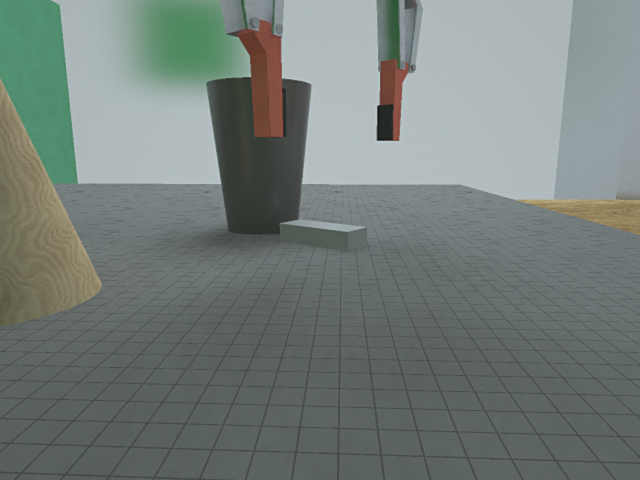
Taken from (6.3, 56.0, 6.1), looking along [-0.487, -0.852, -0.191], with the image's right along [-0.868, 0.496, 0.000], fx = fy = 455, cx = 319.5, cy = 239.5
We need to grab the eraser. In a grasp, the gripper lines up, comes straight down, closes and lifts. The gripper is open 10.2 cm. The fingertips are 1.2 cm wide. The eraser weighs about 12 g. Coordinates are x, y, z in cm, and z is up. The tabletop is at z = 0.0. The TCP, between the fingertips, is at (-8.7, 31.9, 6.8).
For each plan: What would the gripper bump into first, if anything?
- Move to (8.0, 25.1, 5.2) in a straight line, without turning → The cup
